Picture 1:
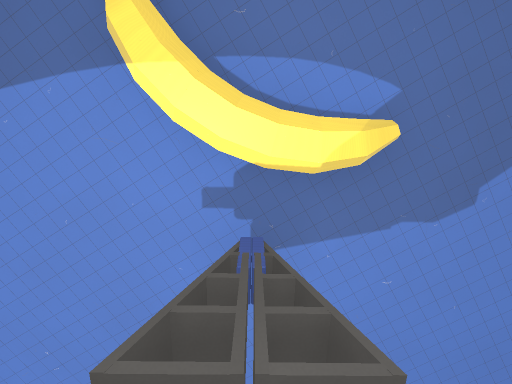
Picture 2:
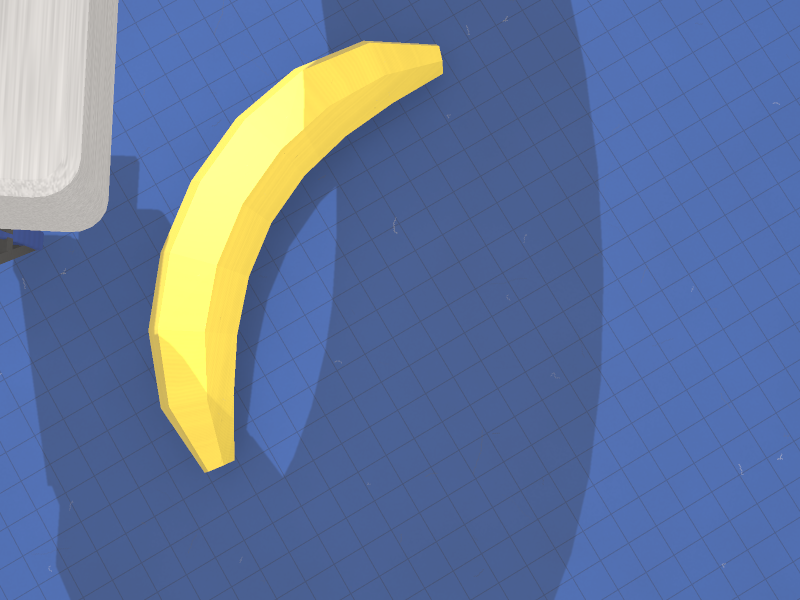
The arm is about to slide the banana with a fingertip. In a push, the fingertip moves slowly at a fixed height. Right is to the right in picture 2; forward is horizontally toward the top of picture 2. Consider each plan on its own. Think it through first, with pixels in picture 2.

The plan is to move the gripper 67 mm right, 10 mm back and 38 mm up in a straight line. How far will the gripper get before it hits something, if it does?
Path of the gripper's tip: (15, 230) to (198, 241)
Height above the table: 12 mm to 50 mm
Nothing is in the way.
Answer: All the way

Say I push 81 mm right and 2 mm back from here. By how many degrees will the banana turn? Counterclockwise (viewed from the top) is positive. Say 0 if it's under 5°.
Center of mass: (255, 214)
Path: (15, 230) to (277, 238)
Looking along the push, its line passes 7 mm right of the center of mass.
Pushing on the right turns it counterclockwise.
Answer: 24

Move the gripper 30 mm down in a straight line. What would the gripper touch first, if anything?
Path of the gripper's tip: (15, 230) to (60, 246)
Height above the table: 12 mm to -19 mm
After 11 mm, a finger hits the table at (59, 239).
Answer: The table
